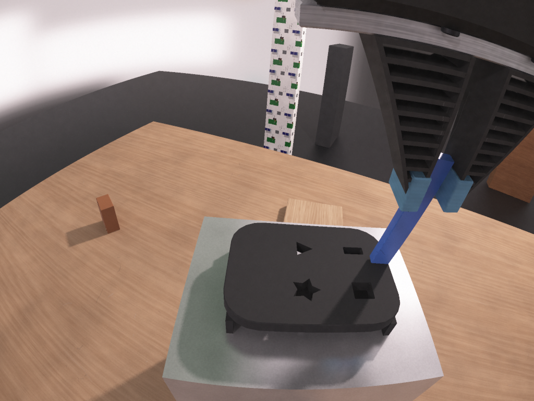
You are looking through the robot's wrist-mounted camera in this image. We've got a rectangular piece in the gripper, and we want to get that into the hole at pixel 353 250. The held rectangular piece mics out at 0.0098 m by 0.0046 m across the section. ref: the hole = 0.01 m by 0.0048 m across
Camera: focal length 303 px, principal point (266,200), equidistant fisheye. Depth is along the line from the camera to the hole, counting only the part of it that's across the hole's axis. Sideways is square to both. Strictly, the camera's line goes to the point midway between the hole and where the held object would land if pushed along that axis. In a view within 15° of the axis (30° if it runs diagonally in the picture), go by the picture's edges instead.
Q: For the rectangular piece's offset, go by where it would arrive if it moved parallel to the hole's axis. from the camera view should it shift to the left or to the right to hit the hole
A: to the left
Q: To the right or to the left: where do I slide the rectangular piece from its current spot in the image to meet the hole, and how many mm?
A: To the left, 13.7 mm
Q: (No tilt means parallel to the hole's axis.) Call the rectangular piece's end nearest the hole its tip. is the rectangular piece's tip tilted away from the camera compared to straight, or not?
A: yes
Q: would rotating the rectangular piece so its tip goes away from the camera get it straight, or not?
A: no
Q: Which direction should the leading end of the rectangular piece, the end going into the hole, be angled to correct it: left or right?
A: right
